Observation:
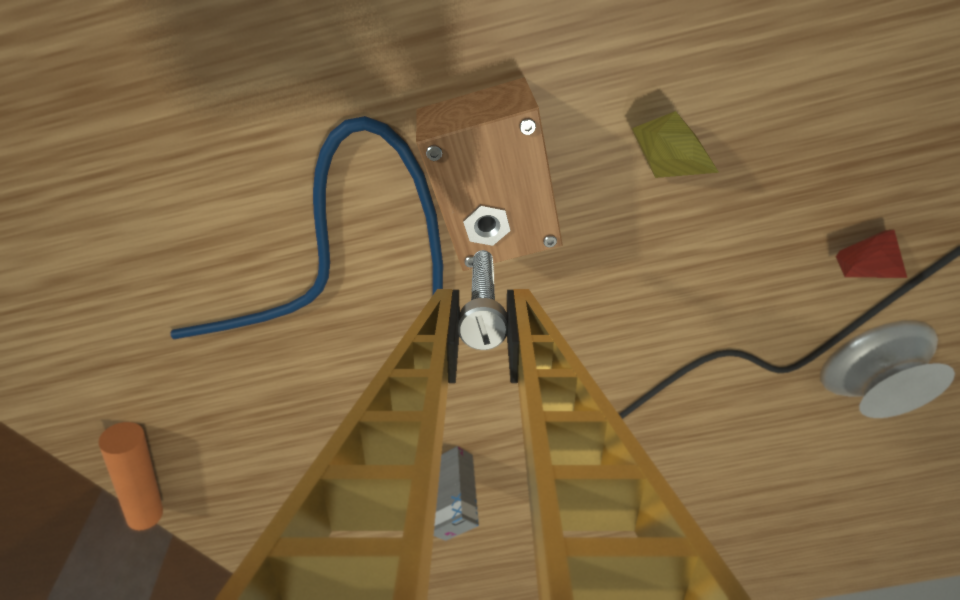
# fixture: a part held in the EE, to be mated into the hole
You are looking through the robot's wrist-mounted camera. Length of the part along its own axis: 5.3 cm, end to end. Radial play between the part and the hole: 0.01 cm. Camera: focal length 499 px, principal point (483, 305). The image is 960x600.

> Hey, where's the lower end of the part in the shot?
(483, 259)
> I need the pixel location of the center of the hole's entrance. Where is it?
(487, 226)
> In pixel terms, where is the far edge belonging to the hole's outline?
(488, 234)
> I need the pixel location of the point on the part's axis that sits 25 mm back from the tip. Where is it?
(483, 288)
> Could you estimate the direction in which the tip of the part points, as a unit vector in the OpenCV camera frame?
[0.00, -0.49, 0.87]
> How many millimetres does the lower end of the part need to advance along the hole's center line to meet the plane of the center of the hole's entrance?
27 mm
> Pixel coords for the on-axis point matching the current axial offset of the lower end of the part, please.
(493, 264)
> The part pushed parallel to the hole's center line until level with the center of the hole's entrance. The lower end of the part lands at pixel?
(477, 220)
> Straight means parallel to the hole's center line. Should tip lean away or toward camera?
toward
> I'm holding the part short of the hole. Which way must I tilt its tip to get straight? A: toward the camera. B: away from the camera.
A
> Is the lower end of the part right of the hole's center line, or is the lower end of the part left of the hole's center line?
left
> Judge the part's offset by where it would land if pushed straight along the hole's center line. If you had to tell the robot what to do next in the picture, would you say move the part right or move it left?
I'd say move it right.
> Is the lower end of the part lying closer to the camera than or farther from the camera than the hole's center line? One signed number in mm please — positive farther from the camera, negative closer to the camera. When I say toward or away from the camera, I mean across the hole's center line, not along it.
-4
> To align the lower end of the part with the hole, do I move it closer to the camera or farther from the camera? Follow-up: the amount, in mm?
4 mm farther
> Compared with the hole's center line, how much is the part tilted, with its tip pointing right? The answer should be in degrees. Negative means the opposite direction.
+3
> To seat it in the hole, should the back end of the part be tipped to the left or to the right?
right
